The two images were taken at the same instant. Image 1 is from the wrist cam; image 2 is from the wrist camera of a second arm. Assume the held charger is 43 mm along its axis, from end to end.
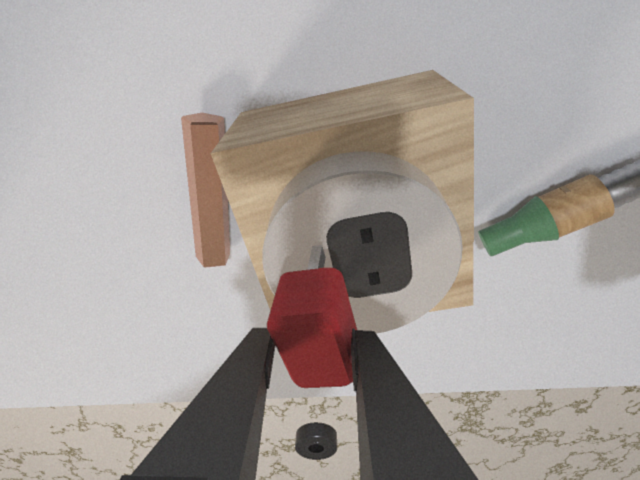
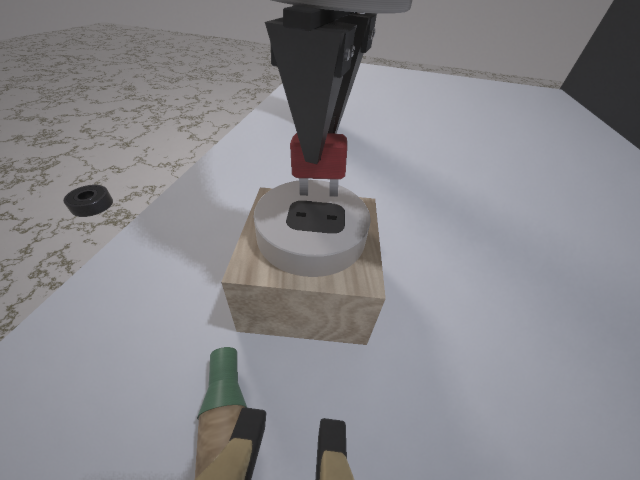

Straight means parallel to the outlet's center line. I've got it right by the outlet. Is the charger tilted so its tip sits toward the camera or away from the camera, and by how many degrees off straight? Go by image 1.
Tip toward the camera, 4°

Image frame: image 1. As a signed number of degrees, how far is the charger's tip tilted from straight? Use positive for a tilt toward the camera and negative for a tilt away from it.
+4°

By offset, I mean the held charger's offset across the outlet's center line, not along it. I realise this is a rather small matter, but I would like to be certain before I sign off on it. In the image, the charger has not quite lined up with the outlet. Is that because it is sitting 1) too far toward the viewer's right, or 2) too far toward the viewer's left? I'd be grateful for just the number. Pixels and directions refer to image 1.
2

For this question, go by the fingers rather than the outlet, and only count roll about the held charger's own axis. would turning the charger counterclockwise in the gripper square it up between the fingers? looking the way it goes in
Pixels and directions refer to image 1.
no

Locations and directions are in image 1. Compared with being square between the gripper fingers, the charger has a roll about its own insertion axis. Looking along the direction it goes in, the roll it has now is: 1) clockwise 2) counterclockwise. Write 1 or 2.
2

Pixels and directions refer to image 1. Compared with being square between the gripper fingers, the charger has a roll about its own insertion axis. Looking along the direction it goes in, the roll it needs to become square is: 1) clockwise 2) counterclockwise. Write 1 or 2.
1

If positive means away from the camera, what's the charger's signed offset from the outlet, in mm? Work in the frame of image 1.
+2.2 mm

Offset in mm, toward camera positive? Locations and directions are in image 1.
-2.2 mm

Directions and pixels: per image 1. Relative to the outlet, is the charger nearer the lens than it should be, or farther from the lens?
Farther

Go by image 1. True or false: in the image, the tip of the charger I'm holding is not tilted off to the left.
True
